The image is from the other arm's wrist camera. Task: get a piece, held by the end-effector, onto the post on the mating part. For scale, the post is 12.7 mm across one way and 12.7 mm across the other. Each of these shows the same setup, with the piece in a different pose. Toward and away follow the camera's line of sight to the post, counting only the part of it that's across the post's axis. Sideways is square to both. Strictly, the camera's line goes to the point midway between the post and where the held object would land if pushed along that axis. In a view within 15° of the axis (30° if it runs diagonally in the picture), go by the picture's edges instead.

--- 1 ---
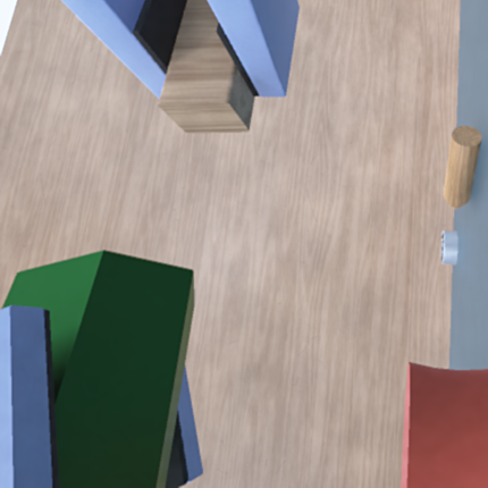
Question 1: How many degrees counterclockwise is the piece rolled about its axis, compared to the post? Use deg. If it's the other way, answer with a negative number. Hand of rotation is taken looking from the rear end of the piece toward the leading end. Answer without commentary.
11
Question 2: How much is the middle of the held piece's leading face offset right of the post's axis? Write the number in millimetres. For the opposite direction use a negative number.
-7
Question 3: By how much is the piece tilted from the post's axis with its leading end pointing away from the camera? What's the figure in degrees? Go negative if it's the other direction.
16
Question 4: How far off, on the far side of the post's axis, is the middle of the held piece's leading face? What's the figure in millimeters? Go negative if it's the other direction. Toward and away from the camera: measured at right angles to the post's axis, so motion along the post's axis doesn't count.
4

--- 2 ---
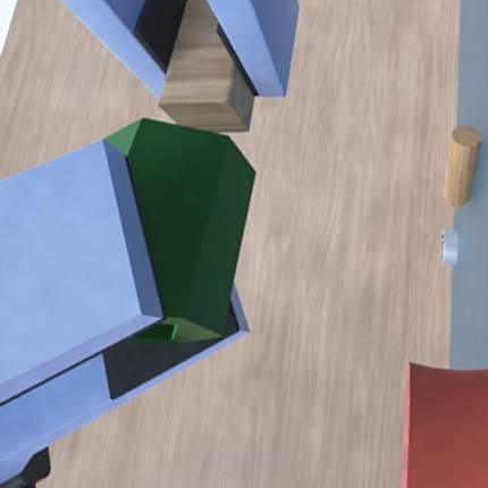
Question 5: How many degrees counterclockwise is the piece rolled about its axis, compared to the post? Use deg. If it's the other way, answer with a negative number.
-27
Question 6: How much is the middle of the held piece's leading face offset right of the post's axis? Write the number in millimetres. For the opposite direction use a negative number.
-3
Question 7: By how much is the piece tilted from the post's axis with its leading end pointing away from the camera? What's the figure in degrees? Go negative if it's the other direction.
6

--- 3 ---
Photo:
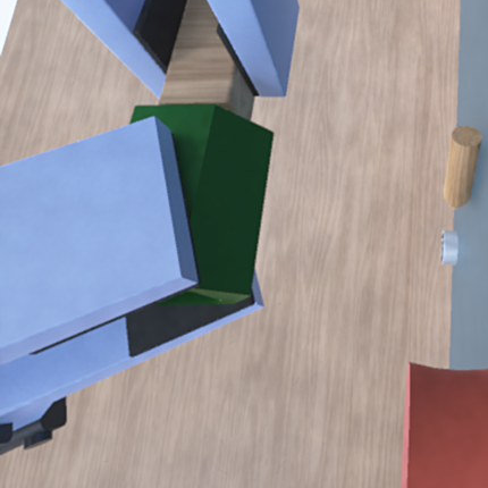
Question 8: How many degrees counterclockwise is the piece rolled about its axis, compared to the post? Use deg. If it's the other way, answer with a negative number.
0
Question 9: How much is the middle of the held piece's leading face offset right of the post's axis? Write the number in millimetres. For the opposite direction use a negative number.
0
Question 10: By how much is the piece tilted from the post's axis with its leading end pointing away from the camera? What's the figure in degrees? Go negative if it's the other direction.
0
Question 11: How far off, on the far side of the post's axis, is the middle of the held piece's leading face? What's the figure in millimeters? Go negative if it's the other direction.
0

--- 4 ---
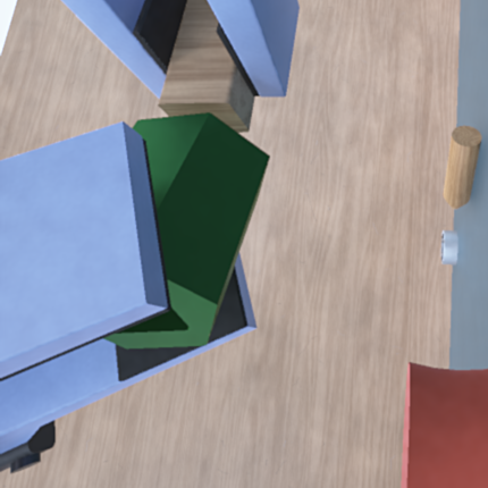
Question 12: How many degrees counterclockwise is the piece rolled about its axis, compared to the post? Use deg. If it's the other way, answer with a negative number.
8
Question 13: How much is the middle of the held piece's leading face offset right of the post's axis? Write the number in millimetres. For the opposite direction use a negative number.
1
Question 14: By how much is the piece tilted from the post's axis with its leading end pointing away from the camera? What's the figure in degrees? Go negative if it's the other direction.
19
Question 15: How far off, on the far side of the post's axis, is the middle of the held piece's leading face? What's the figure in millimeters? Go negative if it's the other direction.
3

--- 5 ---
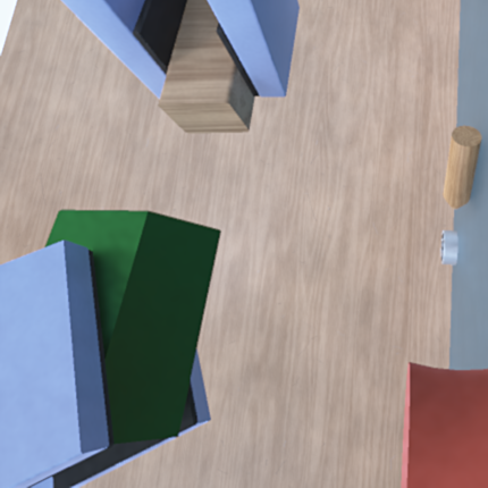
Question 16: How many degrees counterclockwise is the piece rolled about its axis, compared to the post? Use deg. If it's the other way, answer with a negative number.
0
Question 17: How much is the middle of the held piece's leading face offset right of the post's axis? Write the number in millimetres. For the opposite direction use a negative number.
-6
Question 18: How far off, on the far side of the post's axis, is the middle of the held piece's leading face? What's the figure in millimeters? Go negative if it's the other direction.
3

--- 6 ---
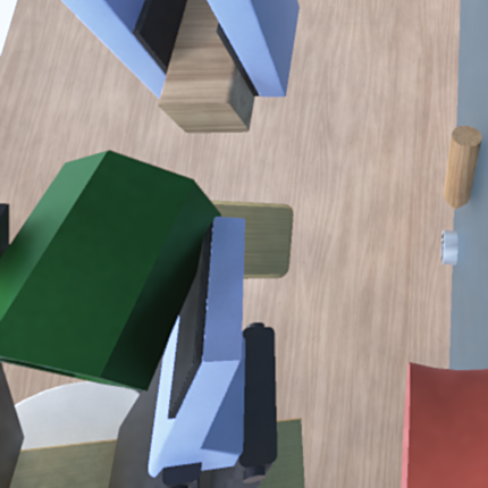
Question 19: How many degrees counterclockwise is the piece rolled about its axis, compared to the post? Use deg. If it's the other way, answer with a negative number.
31
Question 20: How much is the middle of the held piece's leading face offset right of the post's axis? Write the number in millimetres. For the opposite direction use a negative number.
-7
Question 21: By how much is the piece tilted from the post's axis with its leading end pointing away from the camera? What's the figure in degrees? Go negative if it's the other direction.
3
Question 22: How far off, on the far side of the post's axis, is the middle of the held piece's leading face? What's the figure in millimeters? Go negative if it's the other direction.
4

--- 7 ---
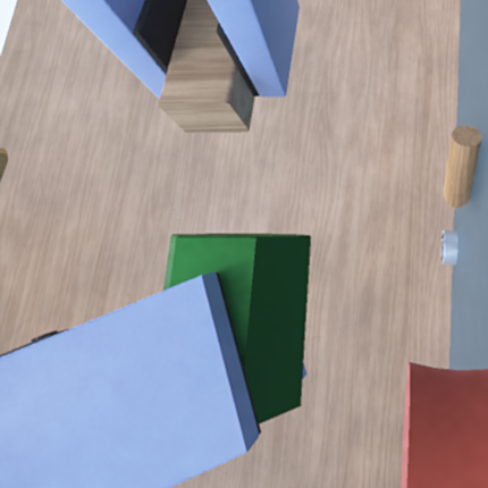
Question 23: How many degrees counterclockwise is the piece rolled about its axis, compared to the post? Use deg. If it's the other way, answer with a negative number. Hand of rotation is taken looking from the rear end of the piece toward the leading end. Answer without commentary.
0
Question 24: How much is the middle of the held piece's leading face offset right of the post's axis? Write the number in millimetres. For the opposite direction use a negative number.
10
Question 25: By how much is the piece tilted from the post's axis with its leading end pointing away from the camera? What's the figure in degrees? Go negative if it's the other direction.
-13
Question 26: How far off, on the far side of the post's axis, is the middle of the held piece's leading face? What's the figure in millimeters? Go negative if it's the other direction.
8

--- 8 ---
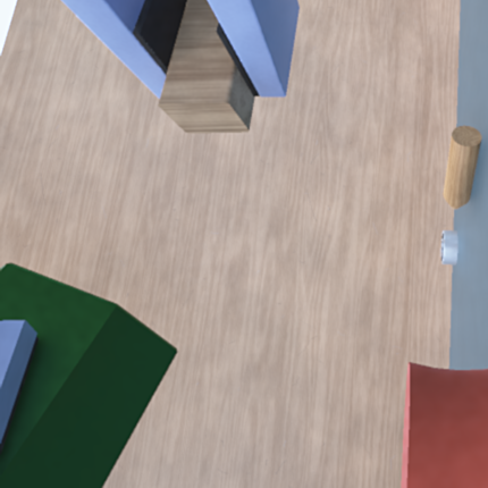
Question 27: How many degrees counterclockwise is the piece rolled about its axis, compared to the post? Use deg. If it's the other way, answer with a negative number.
-16
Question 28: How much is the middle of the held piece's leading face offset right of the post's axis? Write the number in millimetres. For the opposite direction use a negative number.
-10
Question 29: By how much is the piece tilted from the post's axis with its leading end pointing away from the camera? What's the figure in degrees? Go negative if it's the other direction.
7
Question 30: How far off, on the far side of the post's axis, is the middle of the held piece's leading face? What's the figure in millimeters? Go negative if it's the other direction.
-8
